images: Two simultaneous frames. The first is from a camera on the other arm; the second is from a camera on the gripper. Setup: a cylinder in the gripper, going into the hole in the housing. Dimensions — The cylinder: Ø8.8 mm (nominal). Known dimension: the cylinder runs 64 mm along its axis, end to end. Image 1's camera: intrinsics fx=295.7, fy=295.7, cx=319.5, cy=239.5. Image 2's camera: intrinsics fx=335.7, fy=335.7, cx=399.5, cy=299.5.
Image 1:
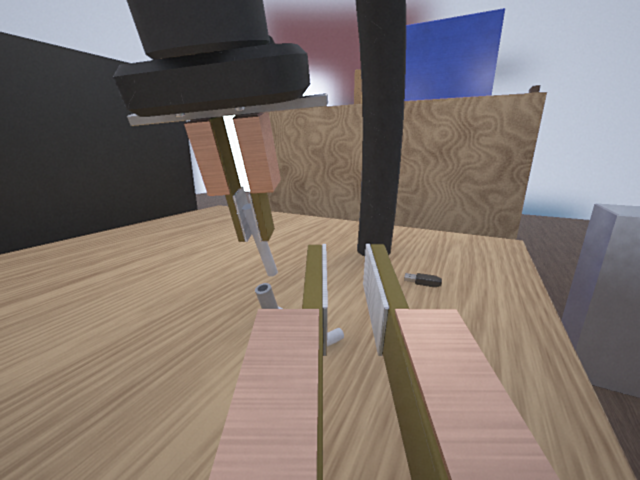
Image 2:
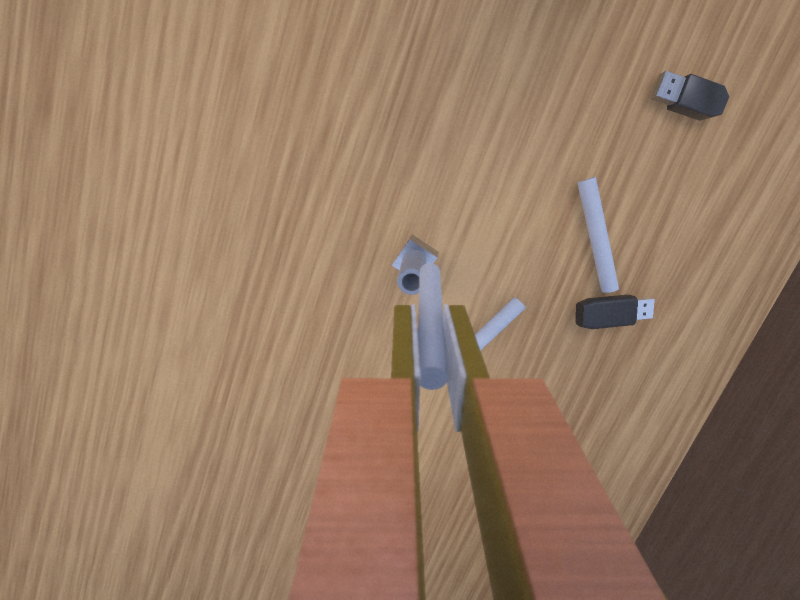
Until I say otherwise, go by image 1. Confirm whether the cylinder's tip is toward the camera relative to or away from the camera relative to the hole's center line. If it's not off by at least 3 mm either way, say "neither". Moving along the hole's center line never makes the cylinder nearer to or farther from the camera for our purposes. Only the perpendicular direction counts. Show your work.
Image 1: tip at (272, 272), hole at (262, 288)
Image 2: tip at (429, 271), hole at (411, 282)
Let g be the gap along the axis, d the offset away from image 1's camera, and s the offset to the right in image 1
s ≈ 11.5 mm
In image 1 it looks 8.7 mm out along the axis: 0.82 g + 0.58 d - 0.02 s = 8.7
In image 2 it looks -5.6 mm out along the axis: 0.4 g - 0.77 d - 0.5 s = -5.6
Solving: g = 8.1 mm, d = 4.0 mm
Final answer: Away
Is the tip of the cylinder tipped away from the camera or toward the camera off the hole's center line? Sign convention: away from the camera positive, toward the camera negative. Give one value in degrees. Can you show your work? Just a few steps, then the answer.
If it were straight, the cylinder would be seen about 57° from end-on
It's seen about 51° from end-on
Its rear end leans 57 - 51 = 6° toward the camera, so its tip points away from the camera
Final answer: 6
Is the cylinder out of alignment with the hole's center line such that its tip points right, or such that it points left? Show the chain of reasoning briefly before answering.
Tip at (272, 272)
50 mm back along its center line: (254, 223)
If it were straight, that would be at (254, 219)
The difference has a component of 1.9 px left
At about 1.38 px/mm, that's 1.9 / 1.38 = 1.4 mm
Its rear end leans asin(1.4 / 50) = 2° that way, so its tip points right
Final answer: Right
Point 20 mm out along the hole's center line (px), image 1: (255, 268)
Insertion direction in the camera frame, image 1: [0.18, 0.85, 0.49]
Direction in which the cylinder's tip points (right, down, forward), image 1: [0.18, 0.79, 0.58]
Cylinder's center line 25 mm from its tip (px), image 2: (430, 302)
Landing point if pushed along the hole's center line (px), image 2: (430, 265)
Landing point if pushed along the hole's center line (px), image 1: (275, 280)
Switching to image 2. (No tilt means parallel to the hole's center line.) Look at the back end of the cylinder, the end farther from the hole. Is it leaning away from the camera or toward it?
Away
